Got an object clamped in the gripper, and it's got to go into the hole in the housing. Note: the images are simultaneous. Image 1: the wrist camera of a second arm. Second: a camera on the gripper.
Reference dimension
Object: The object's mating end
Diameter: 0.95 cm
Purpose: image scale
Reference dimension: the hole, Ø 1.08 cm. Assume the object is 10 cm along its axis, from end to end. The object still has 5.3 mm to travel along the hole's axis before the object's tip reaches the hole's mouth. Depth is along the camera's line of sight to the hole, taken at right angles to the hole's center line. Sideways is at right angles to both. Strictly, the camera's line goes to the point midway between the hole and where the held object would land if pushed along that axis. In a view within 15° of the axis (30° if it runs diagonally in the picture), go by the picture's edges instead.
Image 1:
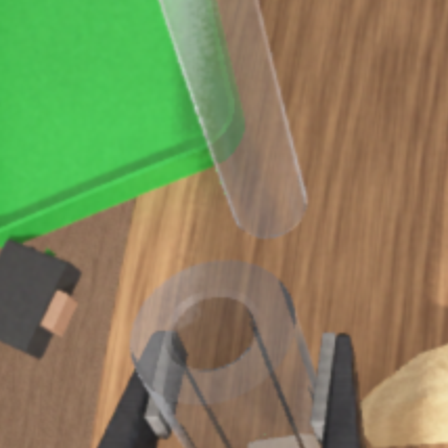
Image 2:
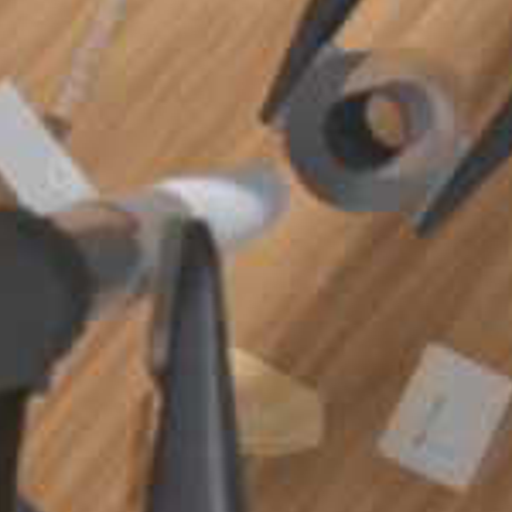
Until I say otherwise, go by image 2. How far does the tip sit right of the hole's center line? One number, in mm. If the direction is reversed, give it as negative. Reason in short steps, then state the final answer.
Tip at (252,197), hole at (362,132)
Gap along the axis ≈ 5.3 mm
Pushed straight in, it lands at (261,192)
Its miss has a component of 102.4 px left
Scale that way ≈ 7.54 px/mm
Offset = 102.4 / 7.54 = 13.6 mm
=> -13.6

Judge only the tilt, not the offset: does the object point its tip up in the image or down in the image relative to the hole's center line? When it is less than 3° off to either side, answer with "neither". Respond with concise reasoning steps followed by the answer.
Tip at (252,197)
50 mm back along its center line: (158,233)
If it were straight, that would be at (147,253)
The difference has a component of 20.3 px up in the image
At about 10.29 px/mm, that's 20.3 / 10.29 = 2.0 mm
Its back end leans asin(2.0 / 50) = 2° that way, so its tip points down in the image
=> neither

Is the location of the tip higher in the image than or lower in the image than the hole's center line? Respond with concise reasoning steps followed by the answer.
Tip at (252,197), hole at (362,132)
Gap along the axis ≈ 5.3 mm
Pushed straight in, it lands at (261,192)
Its miss has a component of 60.5 px down in the image
Scale that way ≈ 7.64 px/mm
Offset = 60.5 / 7.64 = 7.9 mm
=> lower

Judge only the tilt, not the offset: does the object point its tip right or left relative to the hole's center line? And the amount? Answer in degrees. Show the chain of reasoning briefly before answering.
Tip at (252,197)
50 mm back along its center line: (158,233)
If it were straight, that would be at (147,253)
The difference has a component of 11.8 px right
At about 9.93 px/mm, that's 11.8 / 9.93 = 1.2 mm
Its back end leans asin(1.2 / 50) = 1° that way, so its tip points left
=> left, 1°

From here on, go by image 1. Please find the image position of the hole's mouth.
(211,328)

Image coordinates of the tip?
(271,210)

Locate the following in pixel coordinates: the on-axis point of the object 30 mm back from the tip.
(217,29)

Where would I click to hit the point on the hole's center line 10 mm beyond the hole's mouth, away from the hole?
(189,279)

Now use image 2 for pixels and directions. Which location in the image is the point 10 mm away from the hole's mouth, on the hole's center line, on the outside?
(351,138)

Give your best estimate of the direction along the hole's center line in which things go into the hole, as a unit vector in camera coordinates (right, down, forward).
[0.04, -0.08, 1.00]

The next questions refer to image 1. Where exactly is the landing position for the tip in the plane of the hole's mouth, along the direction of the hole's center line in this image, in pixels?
(279,237)

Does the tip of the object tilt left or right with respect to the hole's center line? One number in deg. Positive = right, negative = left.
1

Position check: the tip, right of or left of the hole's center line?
right

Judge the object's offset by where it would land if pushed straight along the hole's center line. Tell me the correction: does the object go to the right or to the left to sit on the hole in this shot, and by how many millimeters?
To the left, 12.1 millimeters

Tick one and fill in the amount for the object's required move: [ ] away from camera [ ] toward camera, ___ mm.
Toward camera, 10.1 mm

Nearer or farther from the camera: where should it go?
nearer
